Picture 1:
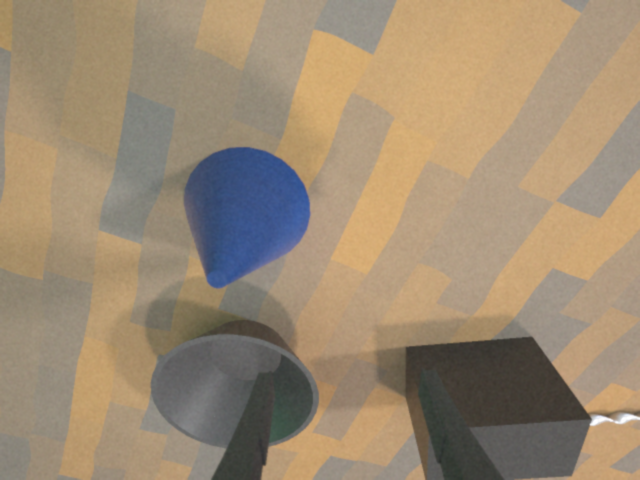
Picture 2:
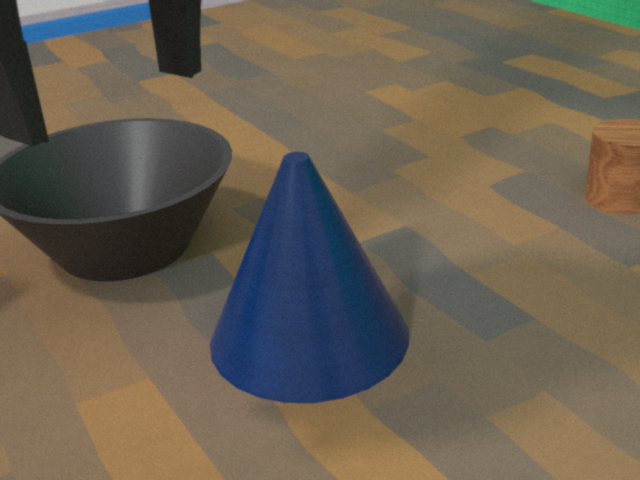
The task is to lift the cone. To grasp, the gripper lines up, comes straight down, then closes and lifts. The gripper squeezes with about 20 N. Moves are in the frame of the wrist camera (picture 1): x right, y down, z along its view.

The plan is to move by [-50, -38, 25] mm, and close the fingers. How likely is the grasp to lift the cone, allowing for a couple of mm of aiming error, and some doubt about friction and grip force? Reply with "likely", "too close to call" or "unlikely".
likely

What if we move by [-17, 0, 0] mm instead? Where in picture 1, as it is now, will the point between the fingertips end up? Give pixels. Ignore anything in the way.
[298, 382]

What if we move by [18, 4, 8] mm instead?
[394, 384]
